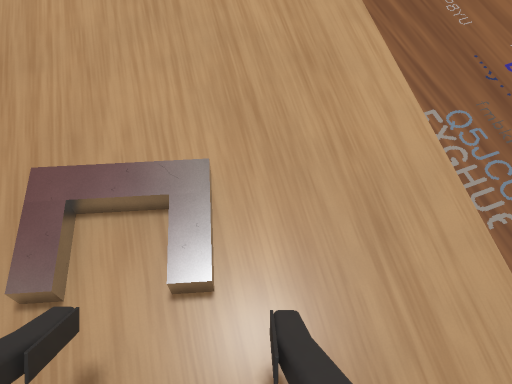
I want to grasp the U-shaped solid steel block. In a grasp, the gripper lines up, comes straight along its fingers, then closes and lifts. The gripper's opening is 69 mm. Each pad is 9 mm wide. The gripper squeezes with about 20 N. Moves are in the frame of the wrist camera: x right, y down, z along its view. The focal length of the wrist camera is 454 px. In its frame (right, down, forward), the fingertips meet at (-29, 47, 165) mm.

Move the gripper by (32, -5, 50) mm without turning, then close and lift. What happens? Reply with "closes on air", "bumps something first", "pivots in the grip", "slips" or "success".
bumps something first

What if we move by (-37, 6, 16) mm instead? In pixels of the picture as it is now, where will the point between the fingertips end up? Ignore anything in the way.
(88, 325)
